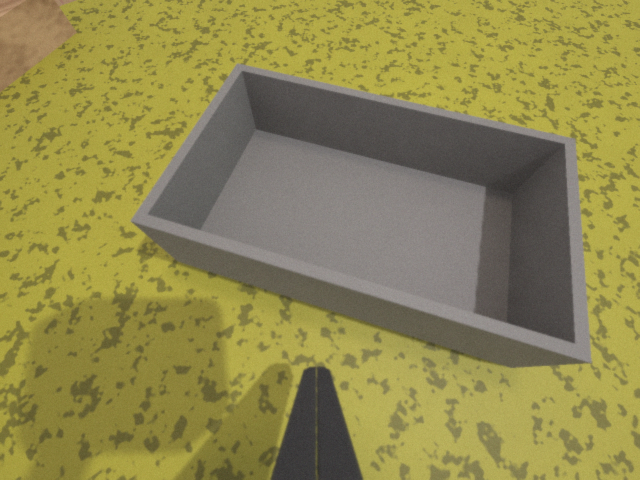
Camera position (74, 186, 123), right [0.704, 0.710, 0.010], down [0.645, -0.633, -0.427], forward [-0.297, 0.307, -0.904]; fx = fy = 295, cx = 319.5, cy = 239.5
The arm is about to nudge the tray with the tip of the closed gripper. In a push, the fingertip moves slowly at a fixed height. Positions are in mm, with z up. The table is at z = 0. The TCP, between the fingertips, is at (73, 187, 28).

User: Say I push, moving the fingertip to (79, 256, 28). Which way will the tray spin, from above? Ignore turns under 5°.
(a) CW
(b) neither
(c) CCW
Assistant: c

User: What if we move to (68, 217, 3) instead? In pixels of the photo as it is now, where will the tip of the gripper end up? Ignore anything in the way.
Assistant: (359, 309)

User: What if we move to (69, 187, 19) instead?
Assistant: (307, 363)

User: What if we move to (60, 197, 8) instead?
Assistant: (310, 328)

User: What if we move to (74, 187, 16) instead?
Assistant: (319, 377)

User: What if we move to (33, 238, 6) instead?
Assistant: (334, 218)

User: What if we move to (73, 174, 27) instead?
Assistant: (284, 408)
